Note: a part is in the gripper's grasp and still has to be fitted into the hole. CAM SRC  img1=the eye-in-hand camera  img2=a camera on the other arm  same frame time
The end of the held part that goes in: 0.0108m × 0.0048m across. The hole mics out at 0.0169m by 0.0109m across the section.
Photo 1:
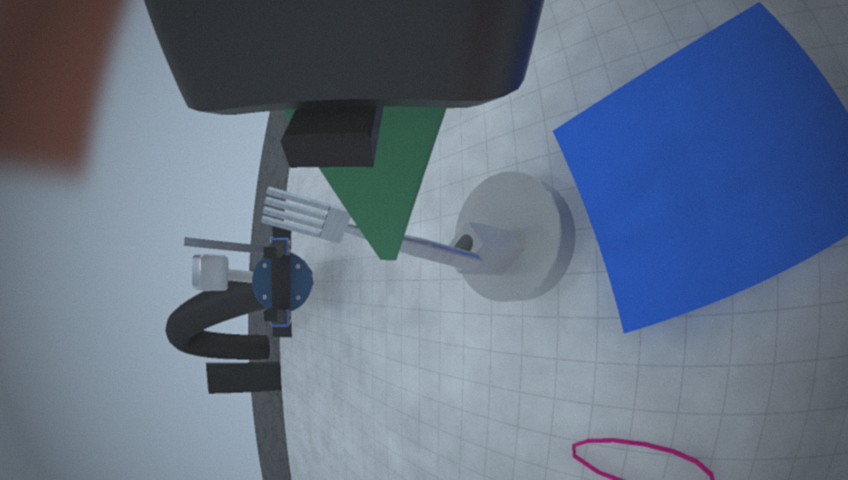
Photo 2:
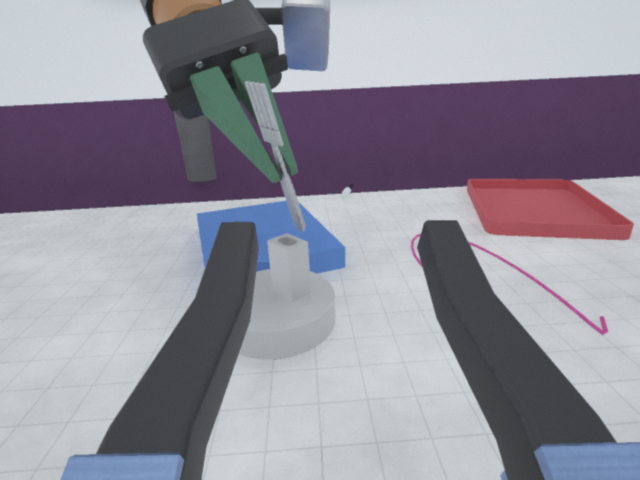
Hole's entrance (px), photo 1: (462, 247)
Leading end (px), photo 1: (479, 263)
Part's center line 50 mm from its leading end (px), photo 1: (390, 239)
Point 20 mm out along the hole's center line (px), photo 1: (436, 244)
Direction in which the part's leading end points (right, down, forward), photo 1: [0.89, 0.25, 0.38]
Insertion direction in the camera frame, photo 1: [0.76, 0.10, 0.64]
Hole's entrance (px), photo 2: (287, 241)
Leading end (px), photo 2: (301, 229)
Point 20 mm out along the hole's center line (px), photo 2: (285, 214)
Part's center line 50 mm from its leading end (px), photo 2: (282, 172)
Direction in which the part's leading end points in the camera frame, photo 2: [0.21, 0.75, 0.62]
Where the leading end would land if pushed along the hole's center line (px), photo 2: (301, 232)
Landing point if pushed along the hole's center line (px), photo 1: (482, 263)
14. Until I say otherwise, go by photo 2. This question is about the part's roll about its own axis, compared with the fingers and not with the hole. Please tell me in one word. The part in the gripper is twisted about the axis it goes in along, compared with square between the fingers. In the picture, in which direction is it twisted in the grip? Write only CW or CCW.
CCW
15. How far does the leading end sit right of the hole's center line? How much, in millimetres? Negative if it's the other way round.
11
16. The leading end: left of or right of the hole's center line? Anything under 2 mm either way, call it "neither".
Right
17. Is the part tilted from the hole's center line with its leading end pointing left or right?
Right
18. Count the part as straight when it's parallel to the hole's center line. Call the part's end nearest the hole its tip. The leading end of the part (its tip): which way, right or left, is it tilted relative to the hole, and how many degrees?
Right, 11°
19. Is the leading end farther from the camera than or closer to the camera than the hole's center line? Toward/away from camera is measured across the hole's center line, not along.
Farther
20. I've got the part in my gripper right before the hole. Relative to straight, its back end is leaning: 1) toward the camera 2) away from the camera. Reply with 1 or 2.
1
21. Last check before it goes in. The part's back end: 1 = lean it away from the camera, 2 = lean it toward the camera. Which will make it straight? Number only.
1
